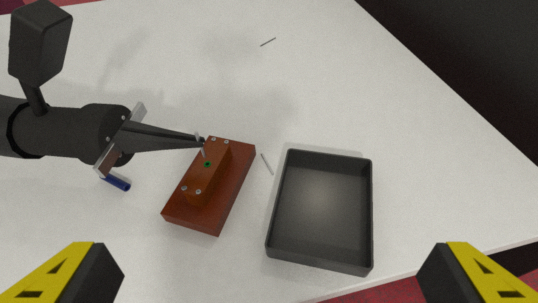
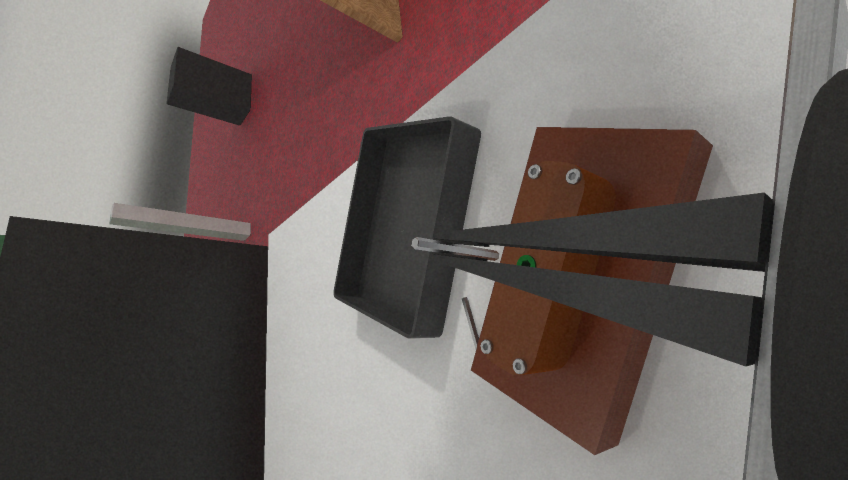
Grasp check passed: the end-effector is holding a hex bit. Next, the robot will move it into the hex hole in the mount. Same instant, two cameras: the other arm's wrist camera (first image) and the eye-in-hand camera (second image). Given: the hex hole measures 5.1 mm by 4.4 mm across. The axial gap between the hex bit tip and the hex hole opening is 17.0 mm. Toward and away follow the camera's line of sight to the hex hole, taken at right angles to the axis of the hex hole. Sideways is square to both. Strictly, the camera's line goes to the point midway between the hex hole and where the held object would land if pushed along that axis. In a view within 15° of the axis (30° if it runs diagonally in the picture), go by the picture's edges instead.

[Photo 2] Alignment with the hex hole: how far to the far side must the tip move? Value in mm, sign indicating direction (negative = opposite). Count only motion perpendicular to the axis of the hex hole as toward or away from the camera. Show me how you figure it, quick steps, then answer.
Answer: Photo 2: tip at (495, 255), hex hole at (525, 265)
Photo 1: tip at (205, 156), hex hole at (207, 163)
Let g be the gap along the axis, d the offset away from photo 2's camera, and s the offset downward in photo 2
s ≈ -2.2 mm
In photo 2 it looks 11.8 mm out along the axis: 0.59 g + 0.81 d + 0.01 s = 11.8
In photo 1 it looks 8.7 mm out along the axis: 0.65 g - 0.42 d + 0.63 s = 8.7
Solving: g = 17.0 mm, d = 2.2 mm
Answer: -2.2
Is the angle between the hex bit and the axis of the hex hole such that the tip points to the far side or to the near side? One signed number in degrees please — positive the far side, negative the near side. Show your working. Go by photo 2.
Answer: If it were straight, the hex bit would be seen about 40° from end-on
It's seen about 40° from end-on
Its back end leans 40 - 40 = 0°
Answer: 0
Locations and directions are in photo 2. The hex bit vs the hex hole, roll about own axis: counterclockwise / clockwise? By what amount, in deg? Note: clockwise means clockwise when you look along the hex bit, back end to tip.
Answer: Unclear from this view: somewhere between 4° clockwise and 25° counterclockwise. I'd look again from closer, or from another side.
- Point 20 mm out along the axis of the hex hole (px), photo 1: (203, 153)
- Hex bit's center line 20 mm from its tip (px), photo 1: (201, 145)
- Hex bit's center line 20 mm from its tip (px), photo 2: (460, 250)
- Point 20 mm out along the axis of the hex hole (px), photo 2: (494, 261)
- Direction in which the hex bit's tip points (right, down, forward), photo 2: [0.76, 0.13, 0.64]
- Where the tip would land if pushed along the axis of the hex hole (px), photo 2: (521, 259)
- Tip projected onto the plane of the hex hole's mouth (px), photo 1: (208, 165)
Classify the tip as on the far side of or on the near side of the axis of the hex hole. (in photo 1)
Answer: Near side
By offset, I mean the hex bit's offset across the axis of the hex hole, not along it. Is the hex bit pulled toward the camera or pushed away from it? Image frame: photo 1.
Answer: pulled
